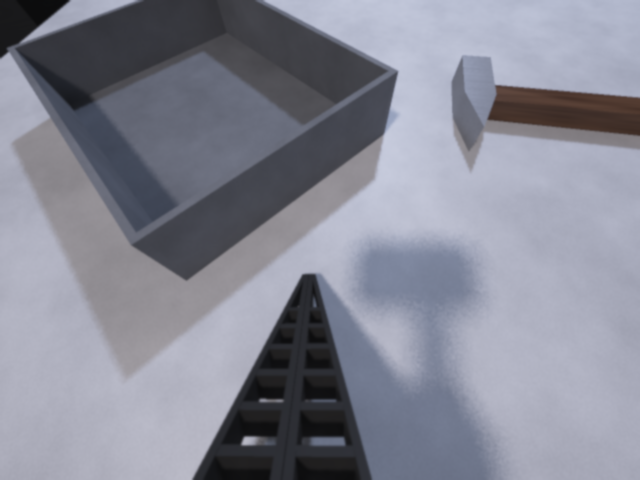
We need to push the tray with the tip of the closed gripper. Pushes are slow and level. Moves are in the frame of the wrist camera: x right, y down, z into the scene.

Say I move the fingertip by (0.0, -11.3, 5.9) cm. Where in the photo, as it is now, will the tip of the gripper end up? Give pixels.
(312, 115)

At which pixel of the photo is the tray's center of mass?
(206, 104)

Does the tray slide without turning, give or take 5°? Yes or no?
No
